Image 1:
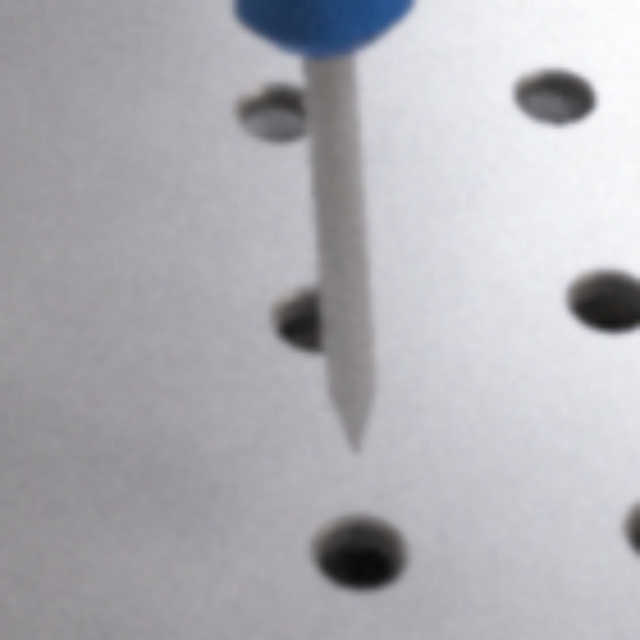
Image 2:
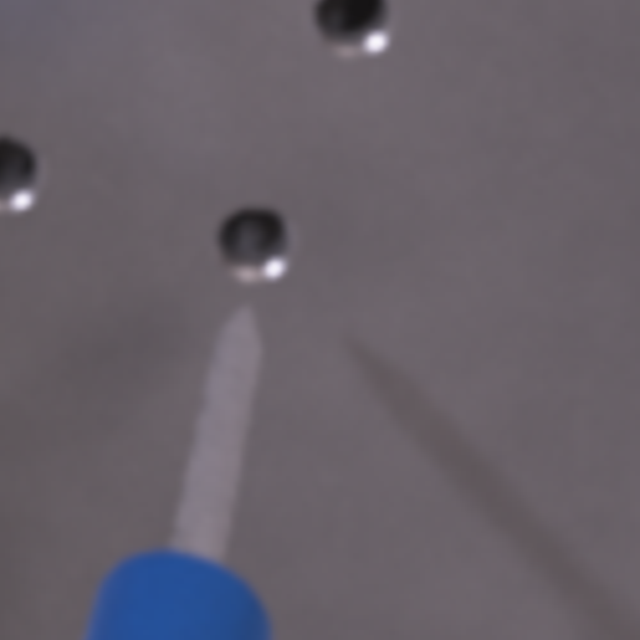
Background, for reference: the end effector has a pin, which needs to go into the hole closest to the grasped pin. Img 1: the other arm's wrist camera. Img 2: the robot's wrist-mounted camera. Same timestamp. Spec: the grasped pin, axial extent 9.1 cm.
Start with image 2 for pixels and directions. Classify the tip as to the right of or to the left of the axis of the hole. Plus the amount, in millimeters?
left, 2.0 mm
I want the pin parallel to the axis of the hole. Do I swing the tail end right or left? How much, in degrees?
right, 16 deg
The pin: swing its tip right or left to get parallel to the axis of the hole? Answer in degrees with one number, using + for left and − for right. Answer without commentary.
16
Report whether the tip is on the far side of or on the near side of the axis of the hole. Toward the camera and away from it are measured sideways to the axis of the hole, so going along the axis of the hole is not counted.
near side
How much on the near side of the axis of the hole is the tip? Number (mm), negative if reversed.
0.7
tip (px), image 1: (356, 451)
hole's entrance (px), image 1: (359, 552)
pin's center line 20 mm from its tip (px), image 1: (339, 205)
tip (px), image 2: (246, 305)
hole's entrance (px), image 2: (254, 243)
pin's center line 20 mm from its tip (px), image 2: (213, 471)
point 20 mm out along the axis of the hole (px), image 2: (299, 397)
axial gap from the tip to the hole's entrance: 8.8 mm
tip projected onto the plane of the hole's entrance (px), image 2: (229, 242)
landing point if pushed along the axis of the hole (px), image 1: (347, 530)
